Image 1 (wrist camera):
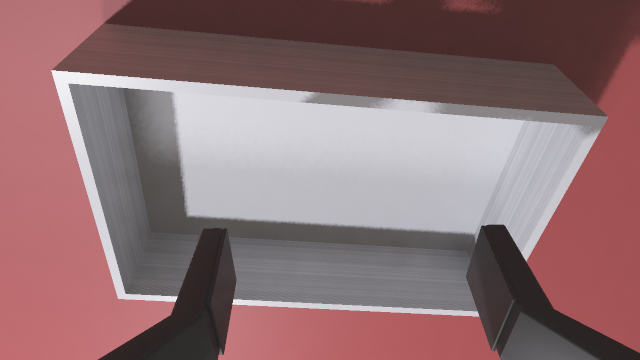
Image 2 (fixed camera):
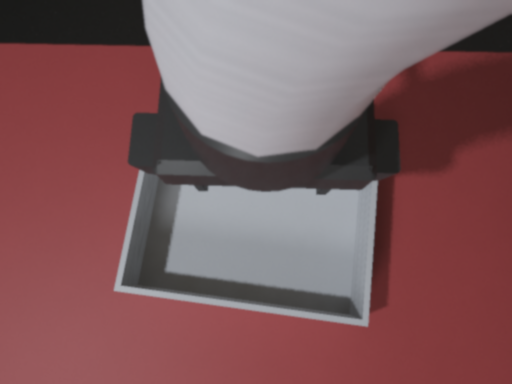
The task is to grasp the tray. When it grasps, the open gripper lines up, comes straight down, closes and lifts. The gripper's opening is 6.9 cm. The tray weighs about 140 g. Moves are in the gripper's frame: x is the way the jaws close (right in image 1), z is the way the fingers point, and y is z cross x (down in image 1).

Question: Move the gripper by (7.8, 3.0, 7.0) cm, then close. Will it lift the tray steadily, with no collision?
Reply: Yes.

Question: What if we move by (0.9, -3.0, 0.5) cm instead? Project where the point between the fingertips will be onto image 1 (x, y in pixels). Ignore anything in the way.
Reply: (391, 157)

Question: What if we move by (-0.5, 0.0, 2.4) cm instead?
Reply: (332, 198)
